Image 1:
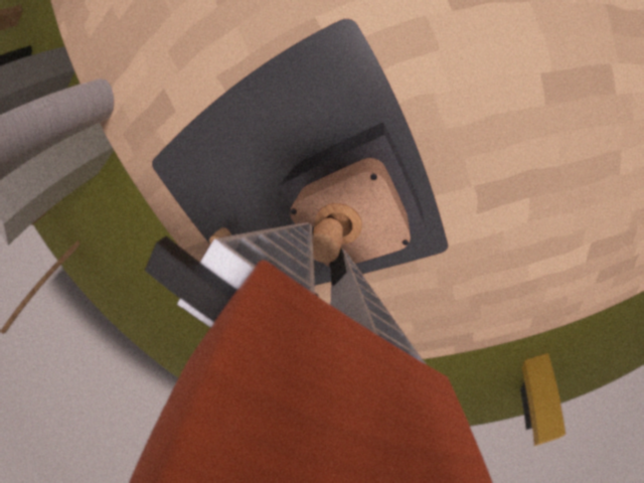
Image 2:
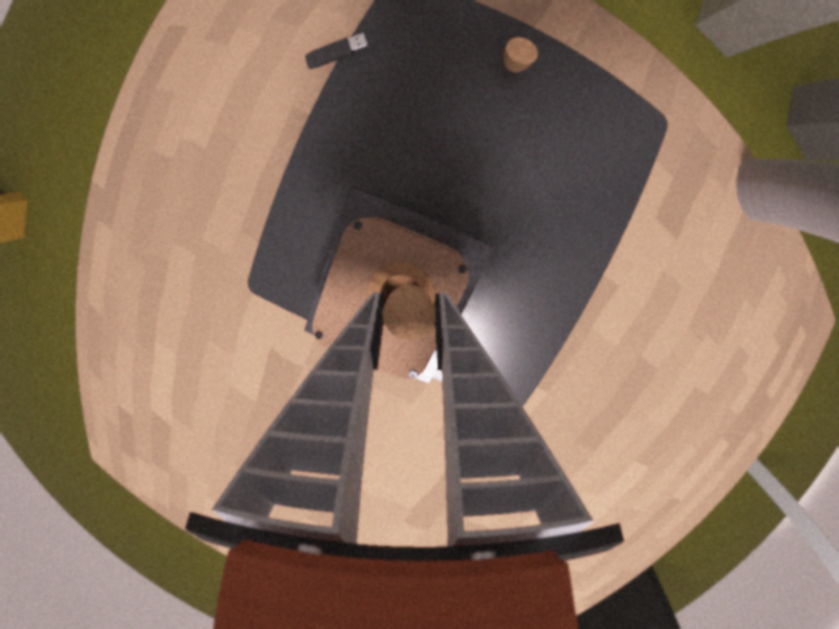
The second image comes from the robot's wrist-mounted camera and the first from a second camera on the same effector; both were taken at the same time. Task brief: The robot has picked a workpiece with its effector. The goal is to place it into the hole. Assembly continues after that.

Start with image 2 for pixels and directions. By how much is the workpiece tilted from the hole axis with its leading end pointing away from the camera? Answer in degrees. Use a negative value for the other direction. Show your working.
If it were straight, the workpiece would be seen about 16° from end-on
It's seen about 14° from end-on
Its back end leans 16 - 14 = 2° toward the camera, so its leading end points away from the camera
Answer: +2

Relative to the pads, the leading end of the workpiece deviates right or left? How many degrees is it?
left, 3°

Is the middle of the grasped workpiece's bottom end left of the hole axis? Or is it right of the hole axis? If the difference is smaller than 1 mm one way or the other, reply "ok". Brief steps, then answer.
Leading end at [408, 301], hole at [400, 296]
Gap along the axis ≈ 9.6 mm
Pushed straight in, it lands at [410, 296]
Its miss has a component of 9.3 px right
Scale that way ≈ 2.01 px/mm
Offset = 9.3 / 2.01 = 4.6 mm
Answer: right
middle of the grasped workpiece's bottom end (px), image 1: [330, 228]
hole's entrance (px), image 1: [338, 225]
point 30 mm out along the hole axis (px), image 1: [330, 252]
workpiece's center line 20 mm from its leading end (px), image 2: [409, 313]
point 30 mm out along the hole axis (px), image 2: [394, 314]
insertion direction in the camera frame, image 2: [0.04, -0.30, 0.95]
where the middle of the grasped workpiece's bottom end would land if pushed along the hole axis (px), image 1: [333, 221]

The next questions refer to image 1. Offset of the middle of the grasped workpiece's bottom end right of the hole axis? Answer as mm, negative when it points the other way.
-4.2

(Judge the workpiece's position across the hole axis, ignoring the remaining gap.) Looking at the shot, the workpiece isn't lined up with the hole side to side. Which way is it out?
Left

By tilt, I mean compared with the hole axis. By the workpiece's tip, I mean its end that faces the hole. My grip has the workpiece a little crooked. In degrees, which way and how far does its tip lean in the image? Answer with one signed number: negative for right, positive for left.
-5°

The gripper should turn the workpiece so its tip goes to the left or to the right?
So the tip goes to the left.
